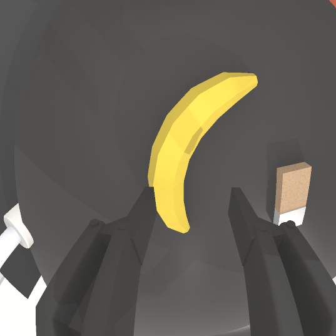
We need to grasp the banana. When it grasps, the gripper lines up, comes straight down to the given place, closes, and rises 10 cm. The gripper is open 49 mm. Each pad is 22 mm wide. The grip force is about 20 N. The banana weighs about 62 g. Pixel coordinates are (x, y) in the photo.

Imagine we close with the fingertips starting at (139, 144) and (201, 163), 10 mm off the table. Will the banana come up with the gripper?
Yes.
